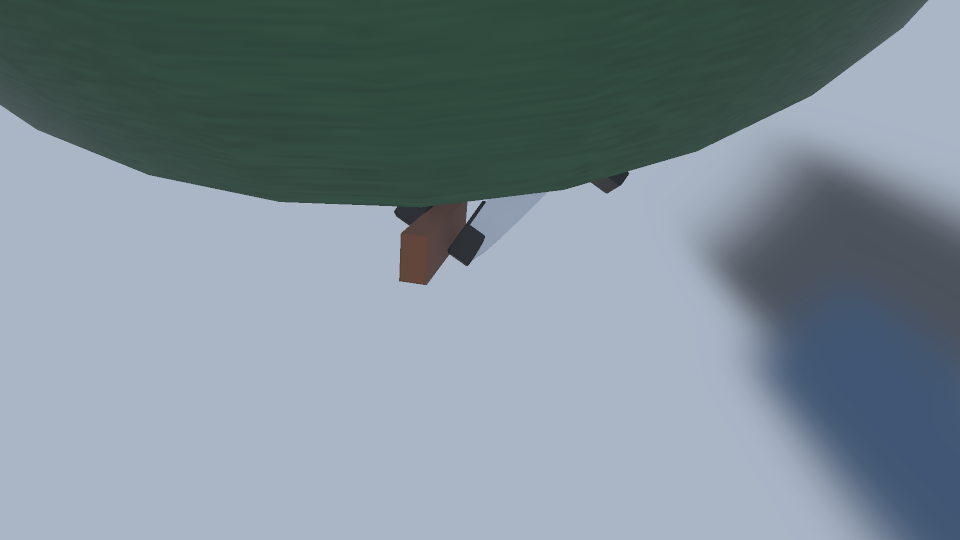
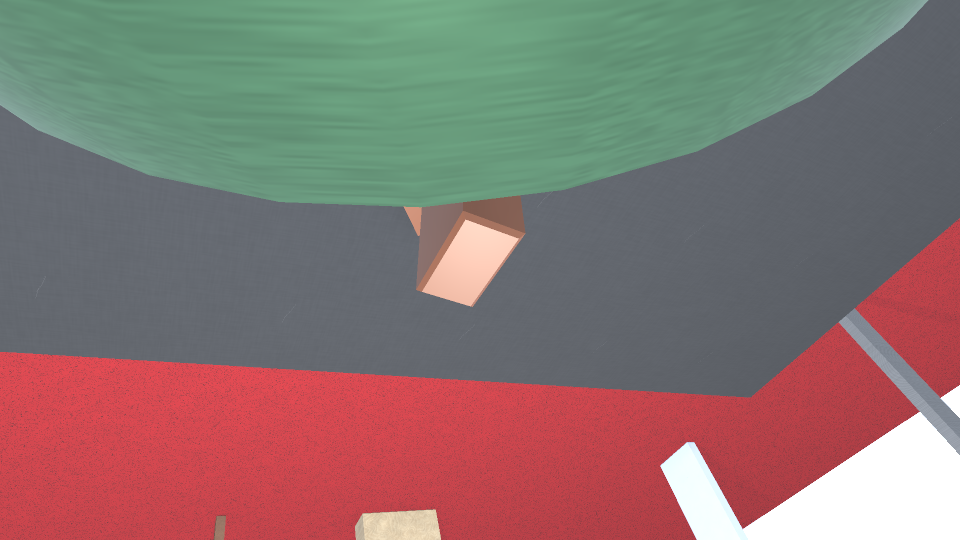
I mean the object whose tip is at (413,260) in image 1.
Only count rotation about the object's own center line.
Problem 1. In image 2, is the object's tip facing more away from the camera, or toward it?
Away

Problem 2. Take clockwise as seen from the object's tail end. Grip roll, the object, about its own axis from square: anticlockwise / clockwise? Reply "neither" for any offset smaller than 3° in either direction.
Clockwise
